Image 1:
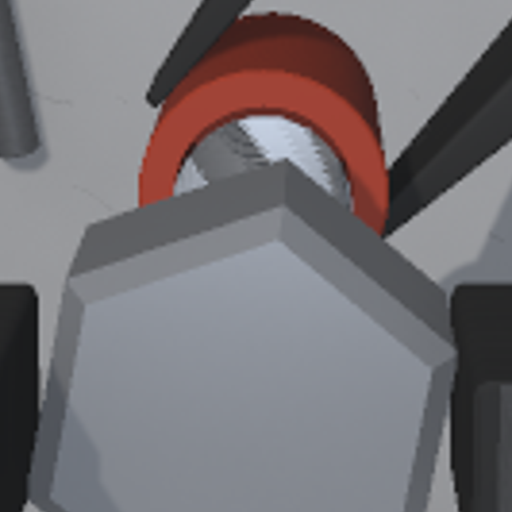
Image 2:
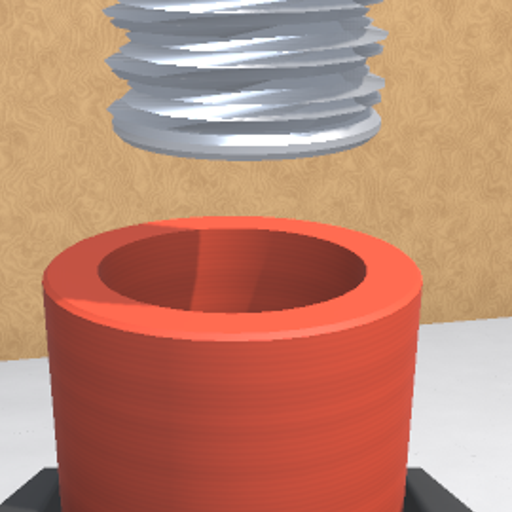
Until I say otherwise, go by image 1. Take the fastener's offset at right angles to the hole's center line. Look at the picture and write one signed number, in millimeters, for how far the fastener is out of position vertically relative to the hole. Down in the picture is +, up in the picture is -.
-1.8 mm
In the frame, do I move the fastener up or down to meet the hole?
down
